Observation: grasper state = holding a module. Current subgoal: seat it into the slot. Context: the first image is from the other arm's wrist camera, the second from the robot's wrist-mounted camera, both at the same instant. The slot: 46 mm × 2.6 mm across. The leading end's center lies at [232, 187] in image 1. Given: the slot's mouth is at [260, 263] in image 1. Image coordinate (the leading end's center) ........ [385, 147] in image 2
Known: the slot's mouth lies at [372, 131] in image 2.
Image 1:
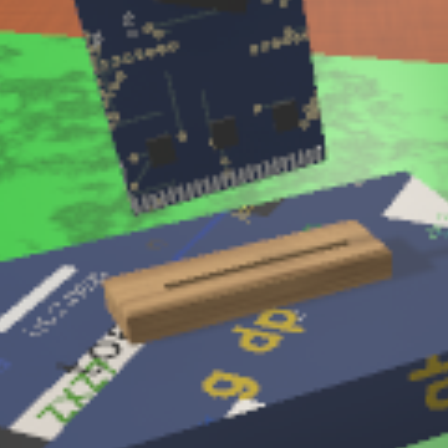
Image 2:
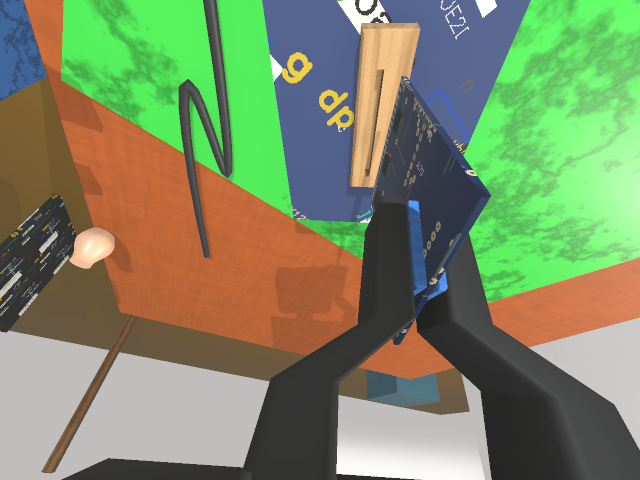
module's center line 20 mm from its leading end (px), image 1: [213, 100]
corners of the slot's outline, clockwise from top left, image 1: [163, 284], [347, 239], [352, 244], [167, 289]
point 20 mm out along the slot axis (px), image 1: [255, 183]
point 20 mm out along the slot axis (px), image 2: [374, 159]
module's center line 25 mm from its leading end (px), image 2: [397, 185]
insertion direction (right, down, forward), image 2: [0.09, -0.77, 0.63]
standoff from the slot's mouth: 18.6 mm
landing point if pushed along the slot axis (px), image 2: [382, 121]
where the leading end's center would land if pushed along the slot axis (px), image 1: [237, 261]

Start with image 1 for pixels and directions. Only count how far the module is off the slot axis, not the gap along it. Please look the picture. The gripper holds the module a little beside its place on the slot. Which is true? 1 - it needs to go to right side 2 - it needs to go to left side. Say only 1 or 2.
1

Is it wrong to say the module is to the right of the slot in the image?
Yes

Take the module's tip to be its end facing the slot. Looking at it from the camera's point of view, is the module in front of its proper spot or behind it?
behind

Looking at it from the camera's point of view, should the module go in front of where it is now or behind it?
front

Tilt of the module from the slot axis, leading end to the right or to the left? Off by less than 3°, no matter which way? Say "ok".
right

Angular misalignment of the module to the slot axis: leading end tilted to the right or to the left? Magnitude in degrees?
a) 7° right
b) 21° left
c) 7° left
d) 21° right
a

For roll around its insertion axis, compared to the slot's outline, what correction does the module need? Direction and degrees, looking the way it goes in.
Counterclockwise 5°

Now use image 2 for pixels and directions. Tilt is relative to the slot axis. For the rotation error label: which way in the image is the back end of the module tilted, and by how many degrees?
Right, 4°
